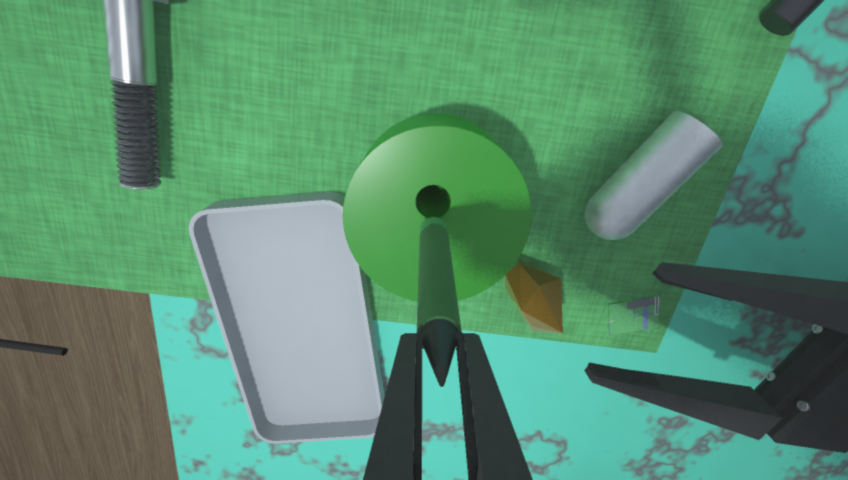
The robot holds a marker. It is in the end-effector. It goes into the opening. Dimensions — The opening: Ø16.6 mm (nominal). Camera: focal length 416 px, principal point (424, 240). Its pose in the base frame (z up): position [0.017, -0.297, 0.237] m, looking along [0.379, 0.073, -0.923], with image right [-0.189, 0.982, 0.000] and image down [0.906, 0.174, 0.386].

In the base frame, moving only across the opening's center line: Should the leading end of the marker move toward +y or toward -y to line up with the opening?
-y

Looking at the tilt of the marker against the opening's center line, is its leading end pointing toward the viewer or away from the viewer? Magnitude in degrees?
0°

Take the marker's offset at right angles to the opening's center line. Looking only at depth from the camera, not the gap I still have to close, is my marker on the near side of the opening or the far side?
It's on the far side.

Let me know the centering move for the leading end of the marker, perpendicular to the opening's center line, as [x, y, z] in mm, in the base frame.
[-10.4, -2.2, 0.0]

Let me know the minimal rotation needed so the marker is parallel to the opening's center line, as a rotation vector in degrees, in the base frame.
[0, 0, 0]

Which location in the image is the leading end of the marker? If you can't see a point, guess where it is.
(433, 229)

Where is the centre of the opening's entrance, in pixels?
(433, 202)

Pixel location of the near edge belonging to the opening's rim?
(432, 184)

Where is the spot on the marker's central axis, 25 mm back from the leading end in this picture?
(434, 252)

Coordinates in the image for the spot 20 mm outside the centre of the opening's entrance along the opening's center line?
(434, 216)

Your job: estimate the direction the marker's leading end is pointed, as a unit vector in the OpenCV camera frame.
[0.00, -0.39, 0.92]

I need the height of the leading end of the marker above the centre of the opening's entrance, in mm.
8.2

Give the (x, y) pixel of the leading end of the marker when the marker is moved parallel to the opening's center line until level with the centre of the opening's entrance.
(433, 223)
